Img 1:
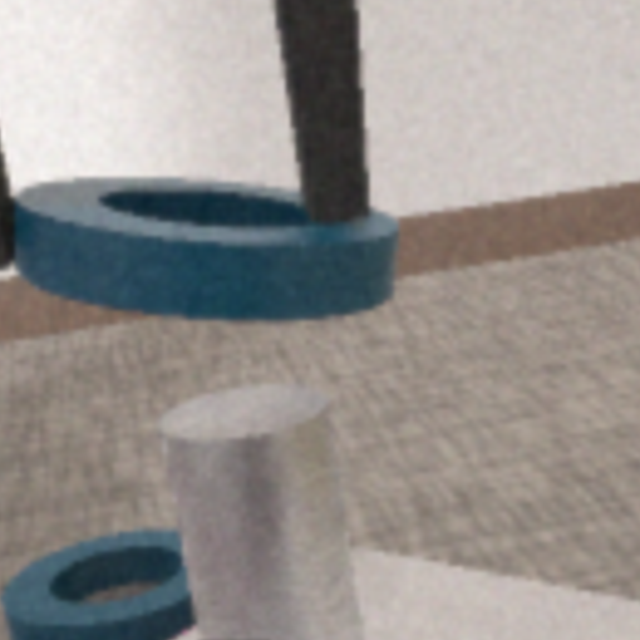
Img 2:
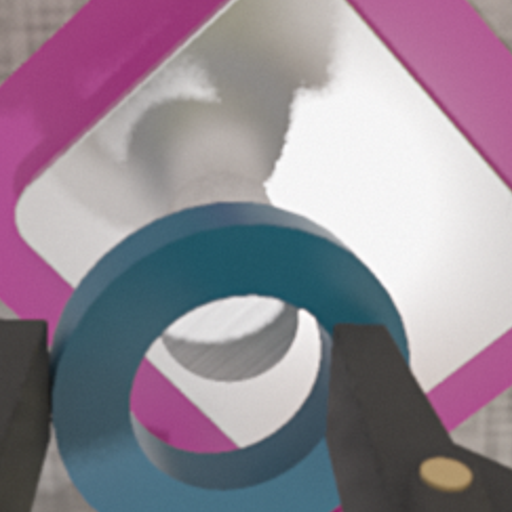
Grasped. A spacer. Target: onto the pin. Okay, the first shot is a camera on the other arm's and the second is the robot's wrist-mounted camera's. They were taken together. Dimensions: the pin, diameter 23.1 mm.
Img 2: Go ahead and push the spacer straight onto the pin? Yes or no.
No. Tilt the spacer's rear end 12.0° to the left, pivoting on its leading end. Then guide it straight on.
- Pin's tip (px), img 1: (244, 410)
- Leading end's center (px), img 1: (209, 277)
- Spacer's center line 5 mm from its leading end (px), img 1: (211, 240)
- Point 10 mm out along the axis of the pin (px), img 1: (232, 340)
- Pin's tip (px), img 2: (228, 318)
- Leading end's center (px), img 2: (222, 363)
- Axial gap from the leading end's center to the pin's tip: 18.6 mm
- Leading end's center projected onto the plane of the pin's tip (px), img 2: (219, 309)
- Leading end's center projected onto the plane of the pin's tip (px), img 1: (232, 409)
